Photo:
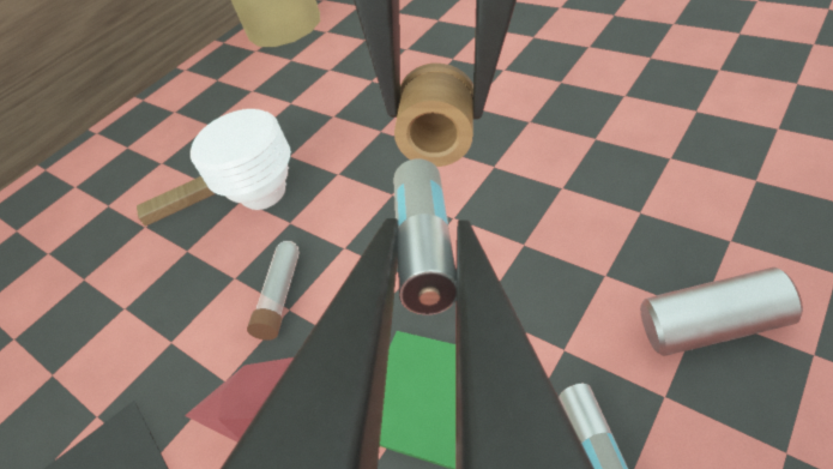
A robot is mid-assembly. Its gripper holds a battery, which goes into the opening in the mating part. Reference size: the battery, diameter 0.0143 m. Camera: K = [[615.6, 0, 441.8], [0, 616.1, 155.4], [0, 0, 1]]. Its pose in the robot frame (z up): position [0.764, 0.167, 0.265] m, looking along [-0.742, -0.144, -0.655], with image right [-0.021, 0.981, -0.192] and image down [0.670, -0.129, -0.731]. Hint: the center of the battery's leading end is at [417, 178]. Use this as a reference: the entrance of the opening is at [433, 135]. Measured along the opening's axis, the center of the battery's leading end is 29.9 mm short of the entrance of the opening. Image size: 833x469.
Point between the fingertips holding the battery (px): [427, 234]
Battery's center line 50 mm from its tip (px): [429, 294]
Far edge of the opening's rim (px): [430, 154]
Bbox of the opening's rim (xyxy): [409, 114, 457, 154]
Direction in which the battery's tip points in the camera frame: [-0.09, -0.52, 0.85]
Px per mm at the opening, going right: 2.9
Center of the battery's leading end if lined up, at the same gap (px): [427, 187]
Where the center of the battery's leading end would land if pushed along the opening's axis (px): [424, 126]
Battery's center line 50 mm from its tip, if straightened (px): [400, 303]
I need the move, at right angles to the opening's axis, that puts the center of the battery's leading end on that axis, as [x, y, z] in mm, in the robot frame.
[0.5, 2.5, -3.8]
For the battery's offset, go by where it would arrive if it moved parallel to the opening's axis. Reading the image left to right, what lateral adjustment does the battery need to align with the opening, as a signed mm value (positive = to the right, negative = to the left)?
+3.5 mm
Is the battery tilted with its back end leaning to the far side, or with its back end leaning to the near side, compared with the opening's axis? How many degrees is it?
Near side, 4.1°
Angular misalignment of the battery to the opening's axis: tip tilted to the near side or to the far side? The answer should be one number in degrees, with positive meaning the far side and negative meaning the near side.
4.1
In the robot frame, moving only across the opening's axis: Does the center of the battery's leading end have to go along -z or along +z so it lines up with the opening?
-z
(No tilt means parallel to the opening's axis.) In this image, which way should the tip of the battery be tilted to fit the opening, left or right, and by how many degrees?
Right, 7.5 degrees
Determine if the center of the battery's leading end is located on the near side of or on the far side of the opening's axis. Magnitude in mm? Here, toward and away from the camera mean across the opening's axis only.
Near side, 3.0 mm
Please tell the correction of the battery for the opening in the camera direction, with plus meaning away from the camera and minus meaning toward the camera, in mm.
+3.0 mm
